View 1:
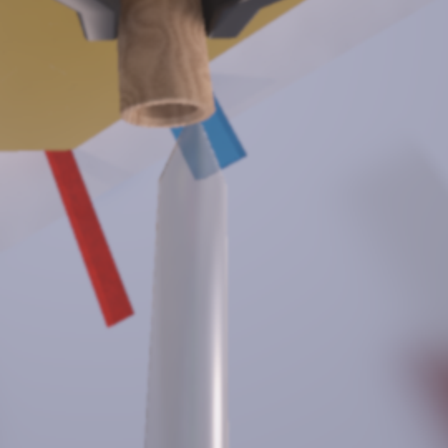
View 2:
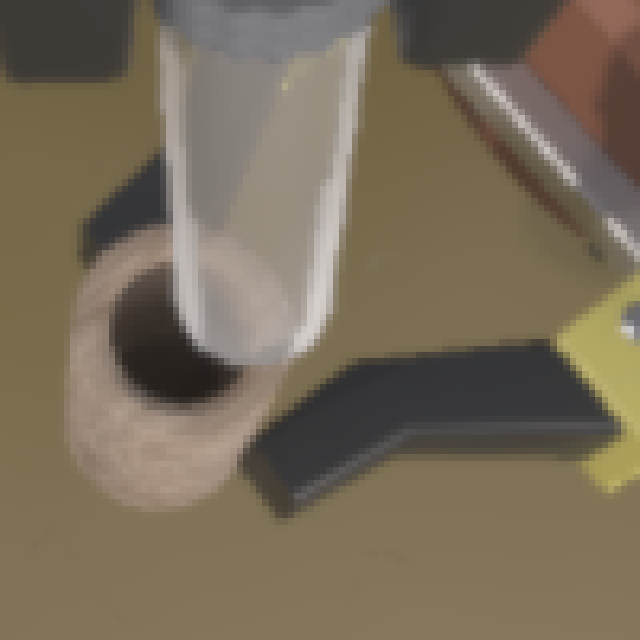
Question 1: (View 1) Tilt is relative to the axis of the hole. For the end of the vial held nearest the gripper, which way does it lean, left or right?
left
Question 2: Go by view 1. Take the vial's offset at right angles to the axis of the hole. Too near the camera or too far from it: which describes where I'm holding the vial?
Too near the camera.
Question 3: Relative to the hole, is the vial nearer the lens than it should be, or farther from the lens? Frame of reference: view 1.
Nearer
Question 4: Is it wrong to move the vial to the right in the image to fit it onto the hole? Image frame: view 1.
Yes
